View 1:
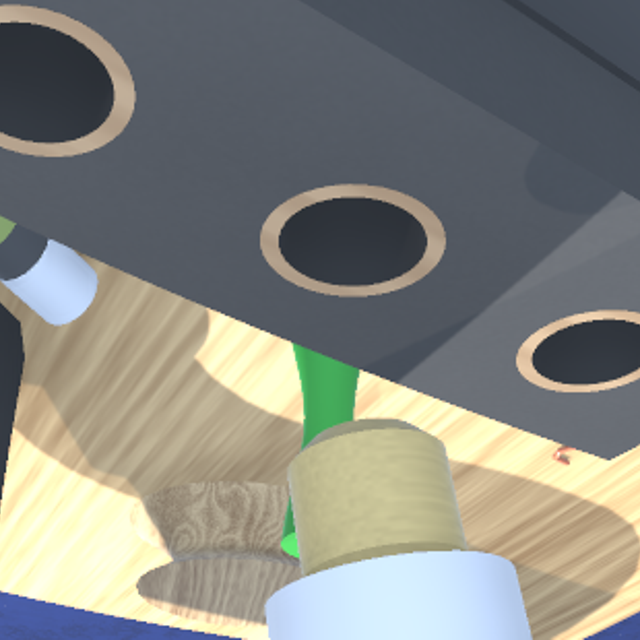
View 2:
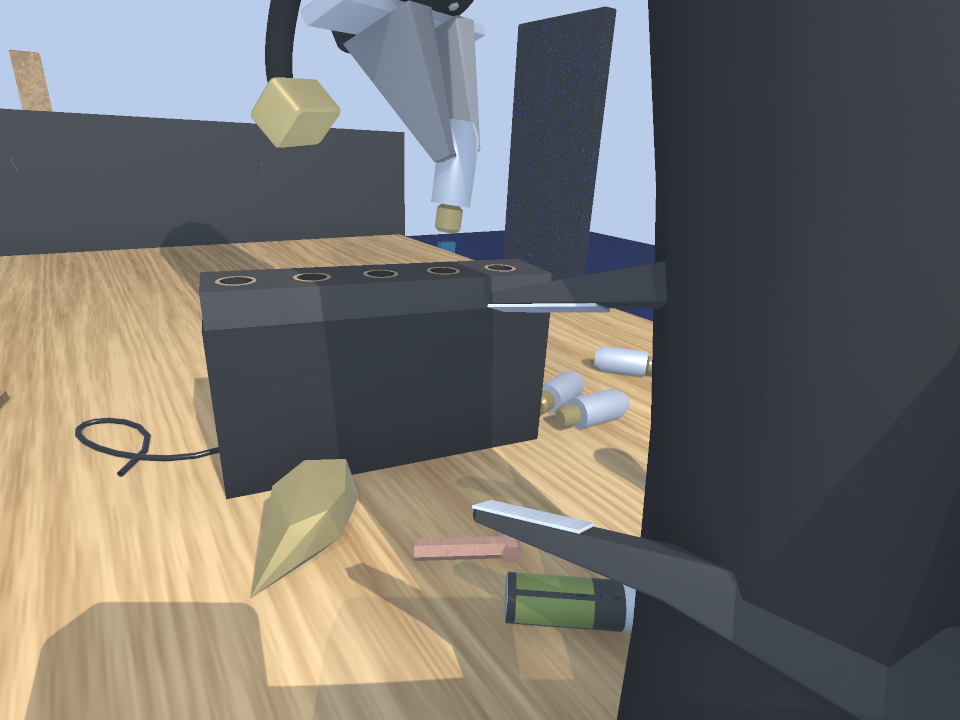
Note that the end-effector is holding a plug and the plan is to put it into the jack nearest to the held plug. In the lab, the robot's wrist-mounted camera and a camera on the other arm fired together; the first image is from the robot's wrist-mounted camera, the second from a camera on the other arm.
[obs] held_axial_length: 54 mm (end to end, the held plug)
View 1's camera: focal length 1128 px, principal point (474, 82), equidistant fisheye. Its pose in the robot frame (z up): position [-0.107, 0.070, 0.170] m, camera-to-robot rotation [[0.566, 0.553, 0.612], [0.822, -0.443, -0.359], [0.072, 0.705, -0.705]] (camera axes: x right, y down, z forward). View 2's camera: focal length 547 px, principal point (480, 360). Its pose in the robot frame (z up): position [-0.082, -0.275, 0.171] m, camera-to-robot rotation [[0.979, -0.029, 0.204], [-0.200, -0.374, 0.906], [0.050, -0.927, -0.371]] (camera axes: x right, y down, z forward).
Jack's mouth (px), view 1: (352, 243)
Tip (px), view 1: (363, 442)
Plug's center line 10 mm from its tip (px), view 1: (382, 549)
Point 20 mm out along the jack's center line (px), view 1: (354, 429)
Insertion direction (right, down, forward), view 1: [-0.07, -0.71, 0.71]
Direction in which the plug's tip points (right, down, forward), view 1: [-0.20, -0.73, 0.65]
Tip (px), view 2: (447, 232)
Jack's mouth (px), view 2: (443, 270)
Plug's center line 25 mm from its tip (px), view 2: (453, 182)
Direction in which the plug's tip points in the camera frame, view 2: [-0.15, 0.95, 0.27]
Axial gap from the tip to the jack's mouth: 21 mm
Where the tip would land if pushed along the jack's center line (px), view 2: (446, 270)
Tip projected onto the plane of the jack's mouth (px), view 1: (360, 251)
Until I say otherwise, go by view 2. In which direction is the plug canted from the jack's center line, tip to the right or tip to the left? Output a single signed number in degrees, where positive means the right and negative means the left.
-6.0
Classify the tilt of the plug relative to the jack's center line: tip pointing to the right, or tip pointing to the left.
Left
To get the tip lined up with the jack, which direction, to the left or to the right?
Left
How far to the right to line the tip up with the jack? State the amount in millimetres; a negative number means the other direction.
-1
